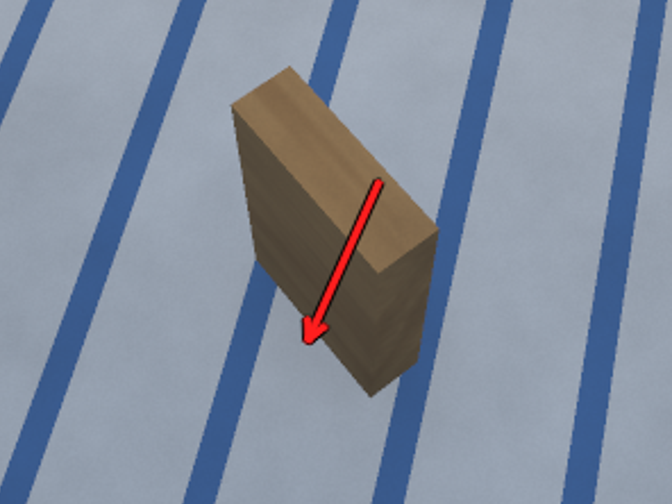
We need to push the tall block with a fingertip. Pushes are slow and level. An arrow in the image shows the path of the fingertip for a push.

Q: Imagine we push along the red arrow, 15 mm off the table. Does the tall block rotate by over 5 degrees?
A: Yes
